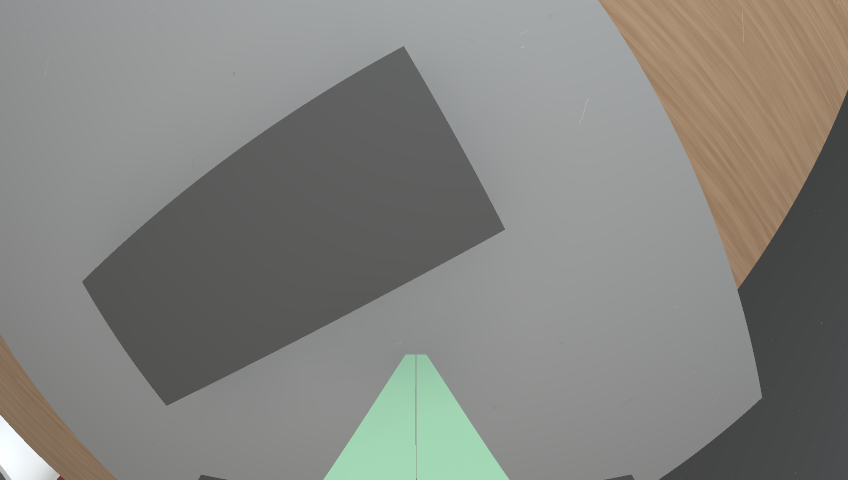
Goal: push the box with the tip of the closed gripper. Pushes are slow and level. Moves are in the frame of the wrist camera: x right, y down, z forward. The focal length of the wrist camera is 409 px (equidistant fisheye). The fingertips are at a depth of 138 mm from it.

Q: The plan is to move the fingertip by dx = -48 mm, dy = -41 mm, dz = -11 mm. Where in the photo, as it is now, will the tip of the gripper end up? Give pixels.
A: (269, 255)

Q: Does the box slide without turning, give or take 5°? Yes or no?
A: Yes
